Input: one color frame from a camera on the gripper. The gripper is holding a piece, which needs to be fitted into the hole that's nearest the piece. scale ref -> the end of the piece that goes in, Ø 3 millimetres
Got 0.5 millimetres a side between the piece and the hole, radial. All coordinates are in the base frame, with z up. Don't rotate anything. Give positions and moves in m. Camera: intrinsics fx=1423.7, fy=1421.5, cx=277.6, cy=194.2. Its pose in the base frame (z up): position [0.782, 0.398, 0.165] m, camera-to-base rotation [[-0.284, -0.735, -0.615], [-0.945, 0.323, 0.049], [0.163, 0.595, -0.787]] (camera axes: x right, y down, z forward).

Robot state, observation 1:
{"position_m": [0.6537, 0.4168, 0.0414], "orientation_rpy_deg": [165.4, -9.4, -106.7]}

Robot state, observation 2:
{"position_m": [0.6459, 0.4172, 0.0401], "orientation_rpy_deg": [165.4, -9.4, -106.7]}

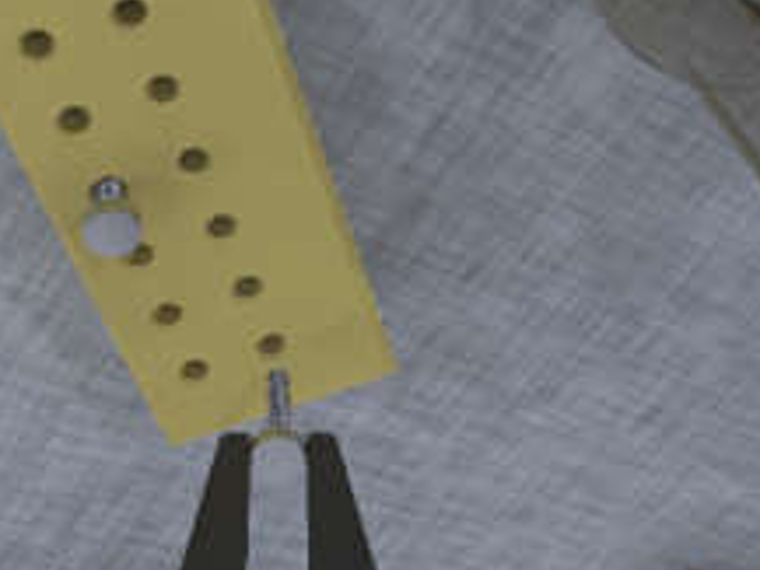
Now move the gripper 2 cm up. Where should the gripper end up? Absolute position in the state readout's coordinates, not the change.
[0.6459, 0.4172, 0.0601]
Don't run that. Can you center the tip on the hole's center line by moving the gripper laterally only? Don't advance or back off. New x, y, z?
[0.6477, 0.4167, 0.0401]
